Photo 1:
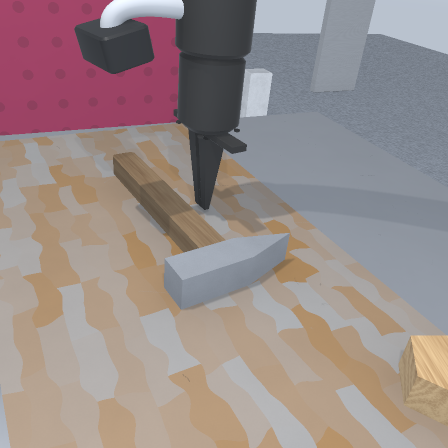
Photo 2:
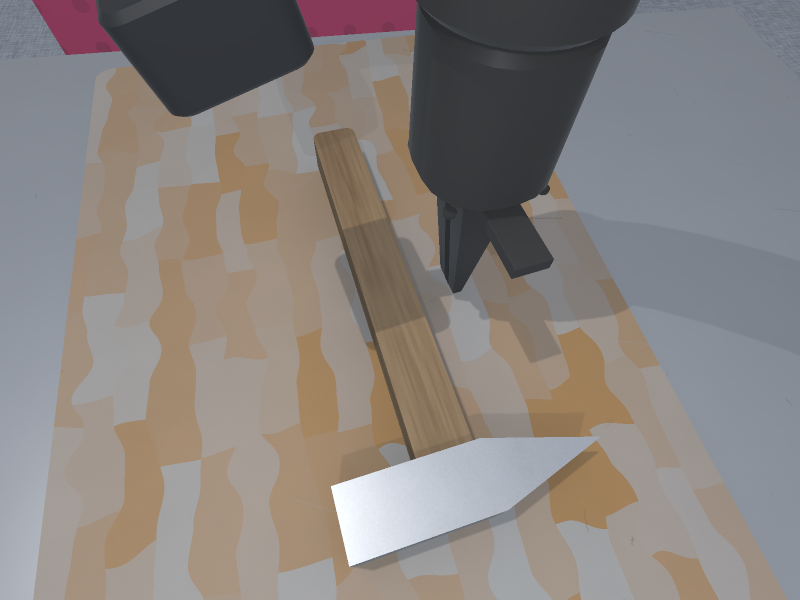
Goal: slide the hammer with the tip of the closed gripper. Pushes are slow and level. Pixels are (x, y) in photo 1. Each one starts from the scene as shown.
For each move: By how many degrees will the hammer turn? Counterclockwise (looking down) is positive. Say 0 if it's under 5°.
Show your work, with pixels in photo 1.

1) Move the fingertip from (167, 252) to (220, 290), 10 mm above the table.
Center of mass: (215, 259)
Looking along the push, its line passes 20 mm right of the center of mass.
Pushing on the right turns it counterclockwise.
Answer: 38

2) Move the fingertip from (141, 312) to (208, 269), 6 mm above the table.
Center of mass: (215, 259)
The line of the push goes through the center of mass.
That leaves almost no lever to turn it.
Answer: 0

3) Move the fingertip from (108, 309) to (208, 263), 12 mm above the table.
Center of mass: (215, 259)
The line of the push goes through the center of mass.
That leaves almost no lever to turn it.
Answer: 0

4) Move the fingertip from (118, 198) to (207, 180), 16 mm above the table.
Center of mass: (215, 259)
Looking along the push, its line passes 105 mm left of the center of mass.
Pushing on the left turns it clockwise.
Answer: -32

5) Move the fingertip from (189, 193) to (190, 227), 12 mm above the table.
Center of mass: (215, 259)
Looking along the push, its line passes 18 mm right of the center of mass.
Pushing on the right turns it counterclockwise.
Answer: 13
